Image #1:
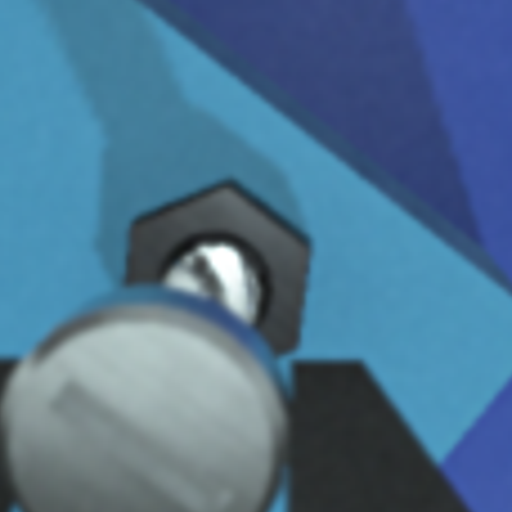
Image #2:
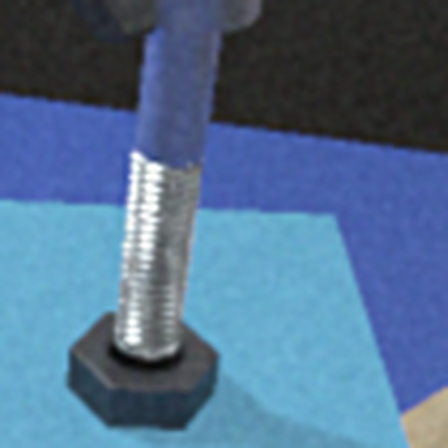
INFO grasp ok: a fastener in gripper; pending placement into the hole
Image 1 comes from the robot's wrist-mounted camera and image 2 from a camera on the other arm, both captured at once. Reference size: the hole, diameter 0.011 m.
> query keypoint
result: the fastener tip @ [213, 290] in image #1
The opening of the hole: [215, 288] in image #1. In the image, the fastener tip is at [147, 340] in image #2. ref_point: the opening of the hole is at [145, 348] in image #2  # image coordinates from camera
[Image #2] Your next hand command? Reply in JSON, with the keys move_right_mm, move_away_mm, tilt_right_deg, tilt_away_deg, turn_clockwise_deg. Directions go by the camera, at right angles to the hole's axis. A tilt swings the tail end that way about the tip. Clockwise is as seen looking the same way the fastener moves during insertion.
{"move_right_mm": -0.1, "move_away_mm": -0.1, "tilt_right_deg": 0, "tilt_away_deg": 0, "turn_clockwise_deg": 0}
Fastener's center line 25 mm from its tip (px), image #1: [192, 336]
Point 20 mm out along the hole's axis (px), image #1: [200, 322]
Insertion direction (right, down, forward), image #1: [-0.03, -0.25, 0.97]
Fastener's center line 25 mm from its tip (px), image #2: [164, 194]
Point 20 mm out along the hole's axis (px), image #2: [159, 234]
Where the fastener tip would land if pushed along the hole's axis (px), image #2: [146, 348]
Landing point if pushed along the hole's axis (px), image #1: [214, 288]
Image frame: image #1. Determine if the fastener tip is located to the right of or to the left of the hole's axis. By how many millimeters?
0.1 mm left
